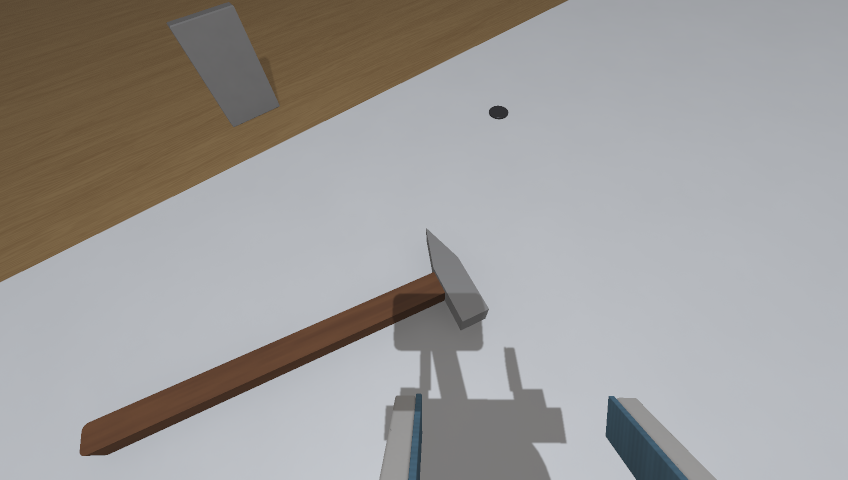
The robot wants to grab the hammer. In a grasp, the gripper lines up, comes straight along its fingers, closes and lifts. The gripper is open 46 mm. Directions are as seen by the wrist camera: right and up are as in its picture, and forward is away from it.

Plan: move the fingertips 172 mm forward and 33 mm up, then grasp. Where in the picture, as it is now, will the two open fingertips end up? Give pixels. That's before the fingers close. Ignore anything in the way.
(423, 253) and (482, 253)

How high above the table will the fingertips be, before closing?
9 mm

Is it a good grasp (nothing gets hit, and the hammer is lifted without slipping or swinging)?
Yes.
